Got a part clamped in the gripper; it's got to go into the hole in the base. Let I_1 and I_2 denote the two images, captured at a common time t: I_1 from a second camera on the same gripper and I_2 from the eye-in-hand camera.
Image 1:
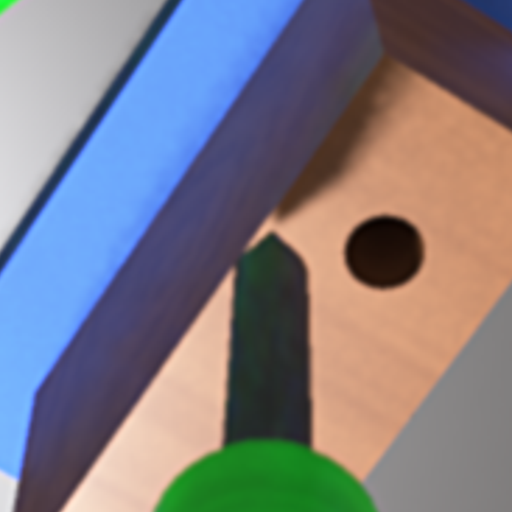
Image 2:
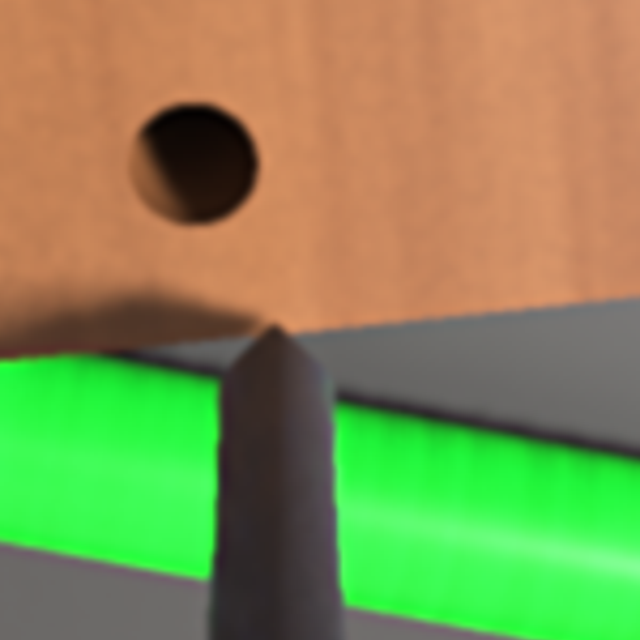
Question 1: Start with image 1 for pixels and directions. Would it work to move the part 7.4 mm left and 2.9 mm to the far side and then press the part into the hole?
No. That move goes the wrong way. Tilt the part's back end 2° to the far side, pivoting on its tip. Shift the part 7.4 mm right and 2.9 mm to the far side. Then guide it straight in.
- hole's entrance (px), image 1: (384, 252)
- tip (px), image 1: (272, 235)
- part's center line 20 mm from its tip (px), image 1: (269, 363)
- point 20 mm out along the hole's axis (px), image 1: (412, 390)
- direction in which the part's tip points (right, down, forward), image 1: [0.00, -0.28, 0.96]
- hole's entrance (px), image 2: (194, 164)
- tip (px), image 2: (275, 330)
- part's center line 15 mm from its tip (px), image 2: (276, 481)
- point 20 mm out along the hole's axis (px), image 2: (182, 324)
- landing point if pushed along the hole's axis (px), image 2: (274, 321)
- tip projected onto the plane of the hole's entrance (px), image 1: (271, 228)
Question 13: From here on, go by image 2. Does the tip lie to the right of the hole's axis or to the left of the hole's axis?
right
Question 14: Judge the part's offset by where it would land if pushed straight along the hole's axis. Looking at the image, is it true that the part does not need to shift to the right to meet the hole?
Yes
